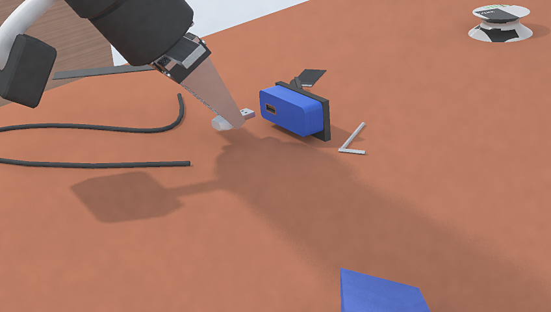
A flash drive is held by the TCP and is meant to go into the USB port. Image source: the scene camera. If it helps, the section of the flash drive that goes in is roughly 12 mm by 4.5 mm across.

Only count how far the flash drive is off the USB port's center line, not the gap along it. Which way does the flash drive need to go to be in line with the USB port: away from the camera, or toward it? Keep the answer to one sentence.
It needs to go away from the camera.
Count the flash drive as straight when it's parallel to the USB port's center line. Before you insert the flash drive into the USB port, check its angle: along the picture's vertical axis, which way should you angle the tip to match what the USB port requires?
Down
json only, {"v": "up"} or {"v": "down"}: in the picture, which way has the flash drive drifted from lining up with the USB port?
{"v": "up"}
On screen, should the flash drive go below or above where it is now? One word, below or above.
below
